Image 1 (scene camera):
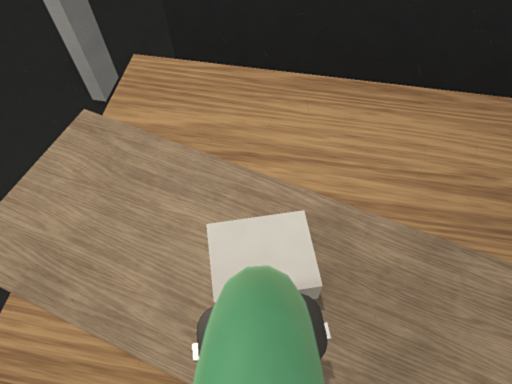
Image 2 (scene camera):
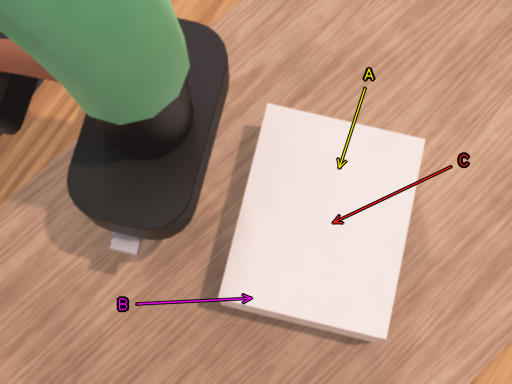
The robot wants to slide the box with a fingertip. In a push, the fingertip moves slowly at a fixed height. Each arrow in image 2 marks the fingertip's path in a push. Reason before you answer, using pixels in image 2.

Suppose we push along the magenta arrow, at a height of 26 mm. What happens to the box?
Center of mass: [321, 224]
Path: [136, 304] to [251, 298]
Looking along the push, its line passes 40 mm right of the center of mass.
Pushing on the right turns it counterclockwise.
Answer: It slides, and turns counterclockwise by about 15° (seen from above).
